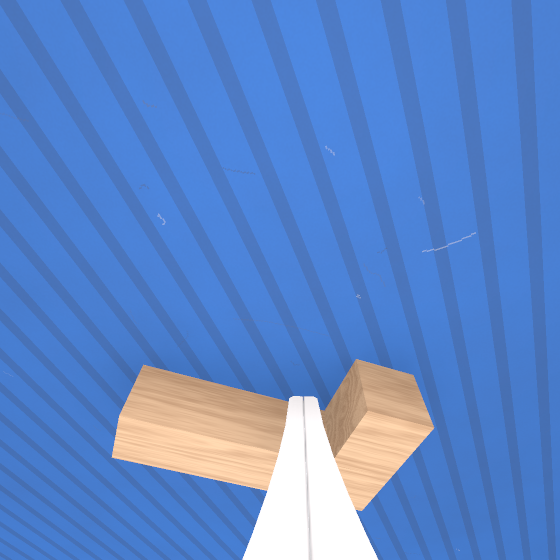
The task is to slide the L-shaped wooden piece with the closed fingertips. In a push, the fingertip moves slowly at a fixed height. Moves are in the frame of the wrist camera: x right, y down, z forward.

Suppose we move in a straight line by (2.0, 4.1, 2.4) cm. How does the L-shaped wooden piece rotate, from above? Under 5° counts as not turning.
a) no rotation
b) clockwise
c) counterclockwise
b
